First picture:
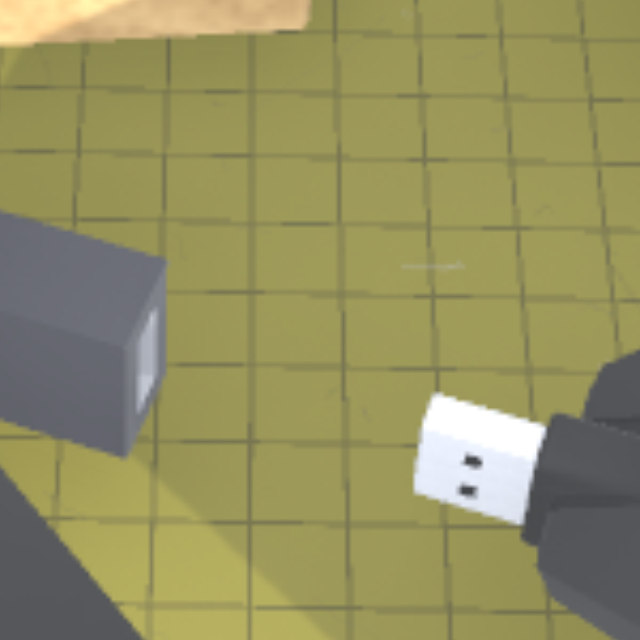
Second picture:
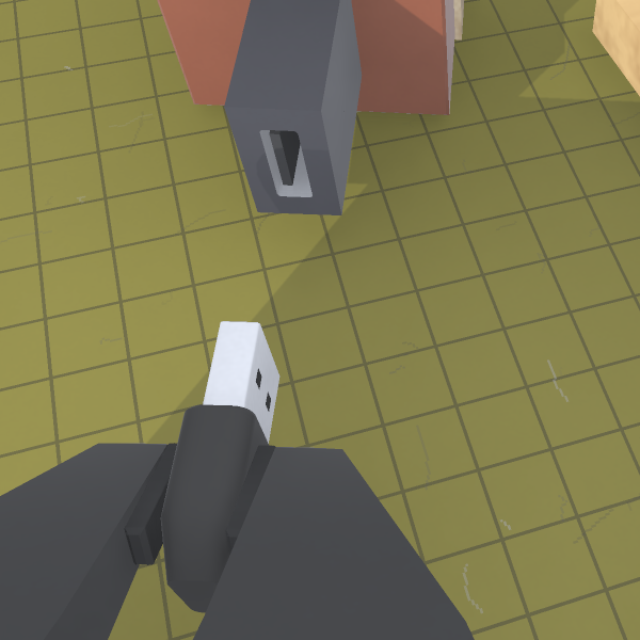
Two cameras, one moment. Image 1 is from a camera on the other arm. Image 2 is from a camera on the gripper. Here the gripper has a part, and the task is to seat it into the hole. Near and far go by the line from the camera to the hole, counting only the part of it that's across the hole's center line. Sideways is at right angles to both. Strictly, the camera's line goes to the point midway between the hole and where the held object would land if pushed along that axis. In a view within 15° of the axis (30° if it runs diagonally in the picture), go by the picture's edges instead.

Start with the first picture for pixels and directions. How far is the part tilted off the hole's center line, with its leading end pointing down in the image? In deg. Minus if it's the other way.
0
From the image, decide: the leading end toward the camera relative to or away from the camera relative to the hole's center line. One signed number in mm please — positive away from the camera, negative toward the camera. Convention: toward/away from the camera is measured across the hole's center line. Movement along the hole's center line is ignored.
-0.2
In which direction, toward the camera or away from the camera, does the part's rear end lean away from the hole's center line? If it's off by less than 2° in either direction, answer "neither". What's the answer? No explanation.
neither
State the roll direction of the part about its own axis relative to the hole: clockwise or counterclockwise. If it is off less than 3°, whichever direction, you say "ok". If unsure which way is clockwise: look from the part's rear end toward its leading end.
ok
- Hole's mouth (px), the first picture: (146, 360)
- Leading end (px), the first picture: (422, 442)
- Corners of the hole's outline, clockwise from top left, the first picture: (155, 306), (155, 378), (138, 413), (137, 342)
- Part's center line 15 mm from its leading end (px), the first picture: (564, 485)
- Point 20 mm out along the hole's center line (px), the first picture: (328, 415)
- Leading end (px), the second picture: (251, 349)
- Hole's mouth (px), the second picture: (287, 165)
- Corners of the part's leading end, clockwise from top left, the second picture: (220, 319), (260, 321), (280, 375), (244, 374)
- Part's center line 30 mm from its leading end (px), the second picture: (205, 592)
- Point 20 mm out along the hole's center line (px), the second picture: (265, 282)
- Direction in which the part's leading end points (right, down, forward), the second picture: [0.00, -0.87, 0.50]
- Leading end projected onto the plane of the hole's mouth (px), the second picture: (287, 164)
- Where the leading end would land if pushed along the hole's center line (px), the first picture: (146, 359)
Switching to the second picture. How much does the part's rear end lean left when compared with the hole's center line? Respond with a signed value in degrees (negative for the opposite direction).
0
